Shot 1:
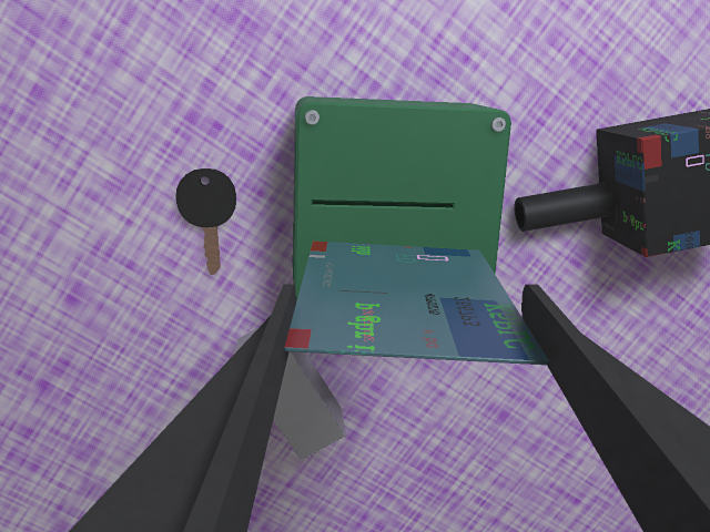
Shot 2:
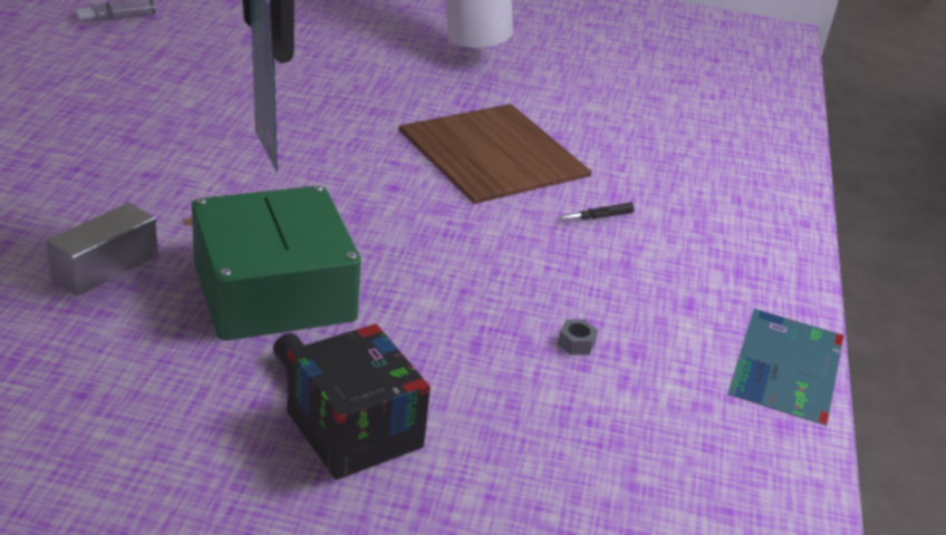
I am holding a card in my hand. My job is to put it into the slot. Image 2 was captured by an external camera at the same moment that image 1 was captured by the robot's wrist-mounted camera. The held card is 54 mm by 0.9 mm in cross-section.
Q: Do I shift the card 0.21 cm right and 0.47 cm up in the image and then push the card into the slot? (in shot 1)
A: Not yet. Swing the card's tail end 6 deg right, pivoting on its tip. Then make that move, and slide it straight in.
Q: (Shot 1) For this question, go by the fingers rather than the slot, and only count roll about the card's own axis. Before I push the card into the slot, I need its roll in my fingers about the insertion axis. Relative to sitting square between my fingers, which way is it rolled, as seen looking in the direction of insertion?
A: Clockwise
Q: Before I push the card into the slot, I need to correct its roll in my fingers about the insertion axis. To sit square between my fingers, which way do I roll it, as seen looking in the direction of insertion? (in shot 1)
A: Counterclockwise
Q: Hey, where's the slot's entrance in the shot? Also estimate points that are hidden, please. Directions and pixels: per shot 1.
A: (383, 204)
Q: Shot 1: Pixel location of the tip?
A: (396, 246)
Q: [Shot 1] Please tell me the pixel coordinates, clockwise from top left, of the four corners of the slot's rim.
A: (315, 201), (450, 204), (450, 208), (315, 204)
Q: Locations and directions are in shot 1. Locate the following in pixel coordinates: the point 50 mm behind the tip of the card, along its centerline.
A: (406, 298)
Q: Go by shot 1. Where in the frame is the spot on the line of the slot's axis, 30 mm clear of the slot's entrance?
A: (395, 222)
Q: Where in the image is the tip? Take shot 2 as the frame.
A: (266, 151)
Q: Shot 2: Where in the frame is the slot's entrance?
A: (275, 221)
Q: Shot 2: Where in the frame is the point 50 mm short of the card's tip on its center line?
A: (263, 62)
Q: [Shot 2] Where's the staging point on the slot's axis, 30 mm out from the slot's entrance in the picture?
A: (275, 175)
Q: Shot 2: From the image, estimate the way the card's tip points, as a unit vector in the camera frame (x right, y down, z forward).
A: [-0.06, 0.87, 0.50]
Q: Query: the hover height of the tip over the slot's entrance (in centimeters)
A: 4.49 cm
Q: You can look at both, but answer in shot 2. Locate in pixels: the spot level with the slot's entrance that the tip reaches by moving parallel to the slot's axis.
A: (266, 221)
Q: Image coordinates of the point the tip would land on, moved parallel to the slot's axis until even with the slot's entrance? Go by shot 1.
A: (378, 216)
